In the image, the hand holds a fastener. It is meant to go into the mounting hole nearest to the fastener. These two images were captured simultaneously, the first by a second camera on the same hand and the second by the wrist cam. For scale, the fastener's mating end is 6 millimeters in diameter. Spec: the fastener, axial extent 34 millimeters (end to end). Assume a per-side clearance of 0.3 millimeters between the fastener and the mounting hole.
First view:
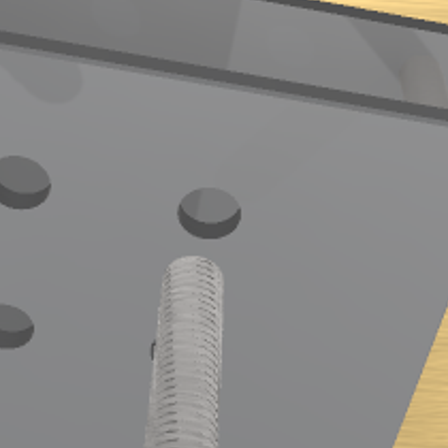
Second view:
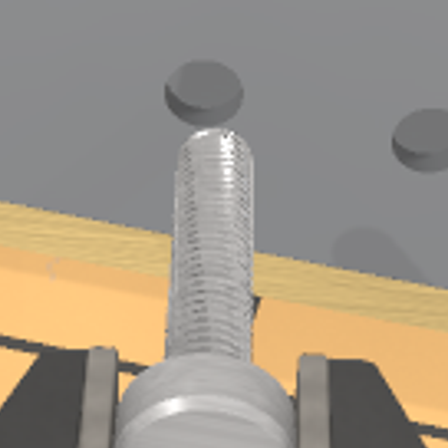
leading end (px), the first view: [193, 278]
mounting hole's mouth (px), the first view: [209, 213]
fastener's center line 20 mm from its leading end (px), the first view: [182, 434]
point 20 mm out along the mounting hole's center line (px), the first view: [201, 345]
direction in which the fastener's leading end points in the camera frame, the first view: [0.00, -0.56, 0.83]
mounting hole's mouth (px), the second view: [204, 93]
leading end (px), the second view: [215, 158]
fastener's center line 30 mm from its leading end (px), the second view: [205, 428]
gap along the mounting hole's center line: 10.0 mm
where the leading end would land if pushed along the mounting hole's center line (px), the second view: [218, 89]
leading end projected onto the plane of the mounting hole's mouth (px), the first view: [197, 217]

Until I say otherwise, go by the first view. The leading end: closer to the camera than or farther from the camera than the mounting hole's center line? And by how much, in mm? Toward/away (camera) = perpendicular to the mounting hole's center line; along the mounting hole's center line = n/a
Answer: farther, 0.5 mm

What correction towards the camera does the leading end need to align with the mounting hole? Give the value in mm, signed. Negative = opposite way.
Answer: 0.5
